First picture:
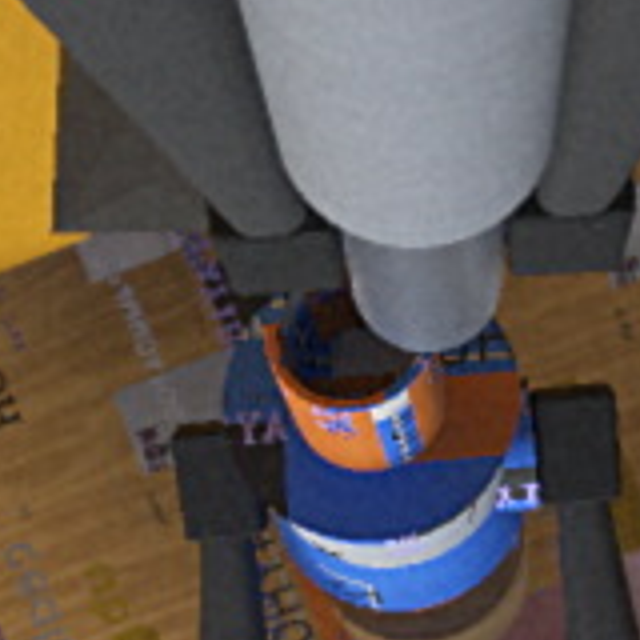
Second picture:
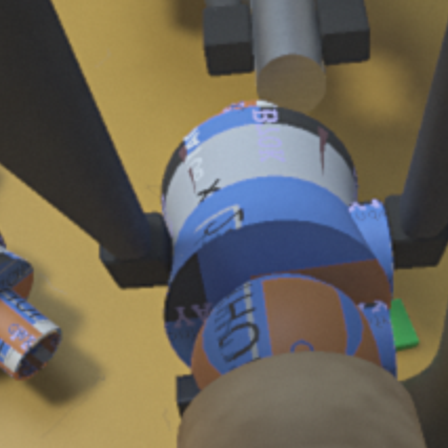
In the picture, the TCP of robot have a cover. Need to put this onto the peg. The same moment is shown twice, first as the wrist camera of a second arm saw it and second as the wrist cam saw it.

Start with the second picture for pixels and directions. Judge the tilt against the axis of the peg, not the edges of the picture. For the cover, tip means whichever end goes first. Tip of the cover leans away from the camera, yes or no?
Yes
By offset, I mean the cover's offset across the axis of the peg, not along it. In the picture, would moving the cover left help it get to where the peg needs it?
No
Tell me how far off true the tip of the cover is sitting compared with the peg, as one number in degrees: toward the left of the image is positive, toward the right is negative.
3°
